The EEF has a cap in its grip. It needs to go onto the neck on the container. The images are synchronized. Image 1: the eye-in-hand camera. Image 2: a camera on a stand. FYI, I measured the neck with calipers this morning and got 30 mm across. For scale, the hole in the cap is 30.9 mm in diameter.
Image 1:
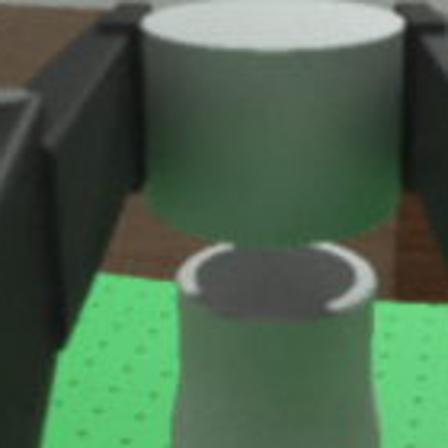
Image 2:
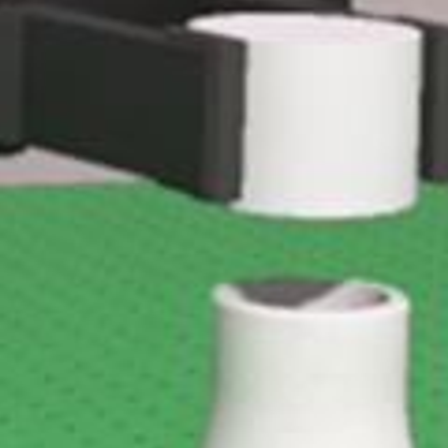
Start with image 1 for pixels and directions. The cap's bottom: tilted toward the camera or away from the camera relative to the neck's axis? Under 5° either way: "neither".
neither
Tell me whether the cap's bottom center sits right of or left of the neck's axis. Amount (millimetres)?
0 mm
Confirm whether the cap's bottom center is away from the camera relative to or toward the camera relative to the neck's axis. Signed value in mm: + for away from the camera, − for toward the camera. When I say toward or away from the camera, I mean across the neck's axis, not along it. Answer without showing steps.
-4
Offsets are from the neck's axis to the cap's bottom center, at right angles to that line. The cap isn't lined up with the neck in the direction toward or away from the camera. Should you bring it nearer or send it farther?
Farther
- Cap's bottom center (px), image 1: (272, 198)
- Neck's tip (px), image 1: (275, 274)
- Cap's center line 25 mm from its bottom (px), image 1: (272, 26)
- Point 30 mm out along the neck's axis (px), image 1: (275, 83)
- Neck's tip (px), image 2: (309, 294)
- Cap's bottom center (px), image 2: (299, 197)
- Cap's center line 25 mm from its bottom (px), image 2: (304, 34)
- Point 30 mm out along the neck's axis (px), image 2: (316, 97)
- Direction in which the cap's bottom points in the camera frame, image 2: [-0.03, 1.00, 0.01]
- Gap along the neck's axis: 14 mm
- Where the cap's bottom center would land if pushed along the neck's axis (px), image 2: (296, 289)
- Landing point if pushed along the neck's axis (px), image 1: (272, 286)
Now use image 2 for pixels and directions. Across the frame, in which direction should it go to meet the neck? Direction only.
right
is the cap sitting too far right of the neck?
no
